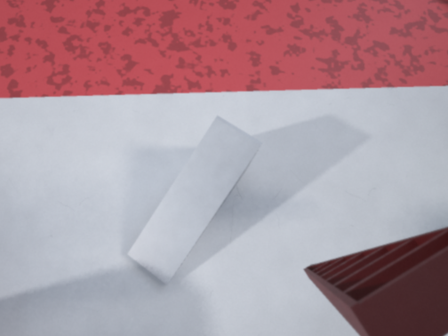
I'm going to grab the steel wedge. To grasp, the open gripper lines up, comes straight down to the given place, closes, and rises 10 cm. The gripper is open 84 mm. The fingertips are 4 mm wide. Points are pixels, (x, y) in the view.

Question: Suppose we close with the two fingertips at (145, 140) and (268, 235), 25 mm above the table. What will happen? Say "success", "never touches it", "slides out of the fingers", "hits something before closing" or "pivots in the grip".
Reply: success
